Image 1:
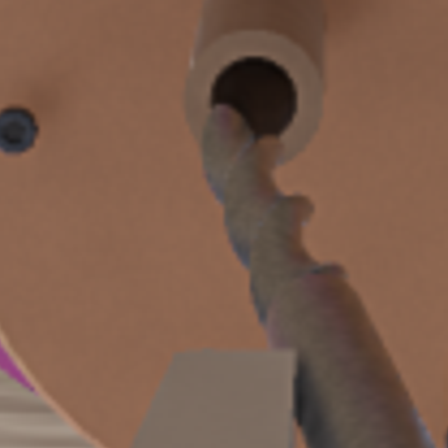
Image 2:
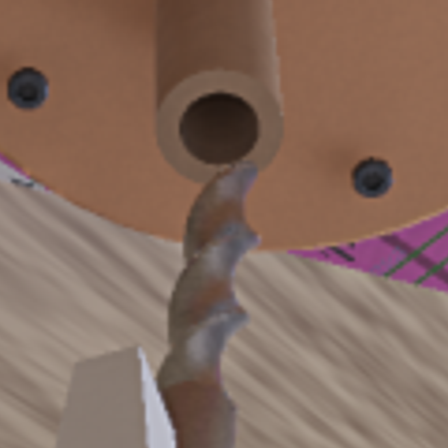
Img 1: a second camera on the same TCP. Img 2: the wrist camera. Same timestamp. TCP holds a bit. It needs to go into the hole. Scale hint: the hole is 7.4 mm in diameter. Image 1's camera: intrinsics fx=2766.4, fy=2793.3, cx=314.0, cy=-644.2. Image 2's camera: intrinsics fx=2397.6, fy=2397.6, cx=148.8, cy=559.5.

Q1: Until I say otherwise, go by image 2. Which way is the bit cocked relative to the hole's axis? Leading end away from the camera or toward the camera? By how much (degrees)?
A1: 8° away

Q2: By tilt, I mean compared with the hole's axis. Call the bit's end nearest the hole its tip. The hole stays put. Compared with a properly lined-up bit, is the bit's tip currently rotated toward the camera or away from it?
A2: The tip is rotated 8° away from the camera.

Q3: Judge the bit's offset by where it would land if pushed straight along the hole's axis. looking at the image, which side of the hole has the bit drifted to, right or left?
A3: right

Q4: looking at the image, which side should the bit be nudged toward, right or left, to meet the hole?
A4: left

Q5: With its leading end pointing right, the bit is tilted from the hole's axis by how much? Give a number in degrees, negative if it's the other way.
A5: +5

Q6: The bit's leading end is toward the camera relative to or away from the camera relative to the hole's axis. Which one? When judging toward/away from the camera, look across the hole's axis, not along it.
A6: away

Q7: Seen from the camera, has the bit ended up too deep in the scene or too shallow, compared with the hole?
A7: Too deep
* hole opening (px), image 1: (253, 100)
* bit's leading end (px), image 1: (235, 140)
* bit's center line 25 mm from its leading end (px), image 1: (274, 228)
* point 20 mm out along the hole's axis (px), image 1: (244, 175)
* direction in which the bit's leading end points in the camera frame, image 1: [-0.14, 0.03, 0.99]
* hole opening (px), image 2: (219, 129)
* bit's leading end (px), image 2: (230, 188)
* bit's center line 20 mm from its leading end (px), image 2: (215, 276)
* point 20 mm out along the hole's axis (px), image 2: (225, 237)
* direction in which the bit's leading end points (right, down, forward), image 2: [0.09, -0.49, 0.87]
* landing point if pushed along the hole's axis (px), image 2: (227, 137)
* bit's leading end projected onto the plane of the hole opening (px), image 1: (240, 105)

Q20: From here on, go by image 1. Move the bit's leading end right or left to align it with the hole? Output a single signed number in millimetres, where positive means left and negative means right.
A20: -1.0
